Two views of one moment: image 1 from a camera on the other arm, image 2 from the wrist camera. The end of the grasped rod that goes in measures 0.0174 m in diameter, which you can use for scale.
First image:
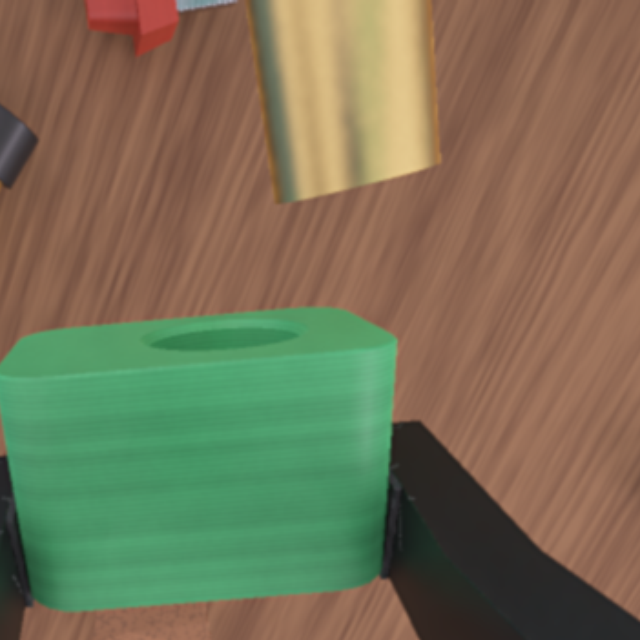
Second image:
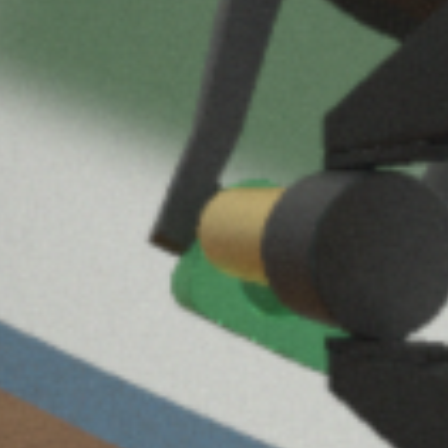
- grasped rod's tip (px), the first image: (354, 184)
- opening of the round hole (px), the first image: (223, 333)
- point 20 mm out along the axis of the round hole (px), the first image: (216, 145)
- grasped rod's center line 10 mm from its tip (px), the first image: (343, 78)
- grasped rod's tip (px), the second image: (241, 231)
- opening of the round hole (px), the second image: (283, 273)
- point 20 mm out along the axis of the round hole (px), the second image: (309, 275)
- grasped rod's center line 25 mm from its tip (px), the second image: (290, 239)
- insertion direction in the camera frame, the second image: [-0.39, 0.00, 0.92]
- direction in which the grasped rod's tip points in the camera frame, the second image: [-0.50, -0.08, 0.86]
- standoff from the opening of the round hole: 15.0 mm
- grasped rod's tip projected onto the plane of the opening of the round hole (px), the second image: (226, 233)
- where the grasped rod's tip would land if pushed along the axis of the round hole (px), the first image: (348, 325)
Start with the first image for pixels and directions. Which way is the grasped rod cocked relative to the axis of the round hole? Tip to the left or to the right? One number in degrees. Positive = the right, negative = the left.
+9
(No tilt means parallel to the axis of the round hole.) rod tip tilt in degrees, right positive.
9
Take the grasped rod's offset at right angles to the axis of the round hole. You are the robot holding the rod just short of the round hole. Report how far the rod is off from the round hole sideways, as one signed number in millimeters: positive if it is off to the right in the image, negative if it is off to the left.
+14.8 mm
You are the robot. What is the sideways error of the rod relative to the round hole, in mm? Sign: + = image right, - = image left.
+14.8 mm
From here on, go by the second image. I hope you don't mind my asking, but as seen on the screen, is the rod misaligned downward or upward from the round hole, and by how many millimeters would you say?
Upward, 8.4 mm
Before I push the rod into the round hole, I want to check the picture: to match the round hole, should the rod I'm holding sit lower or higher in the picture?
lower
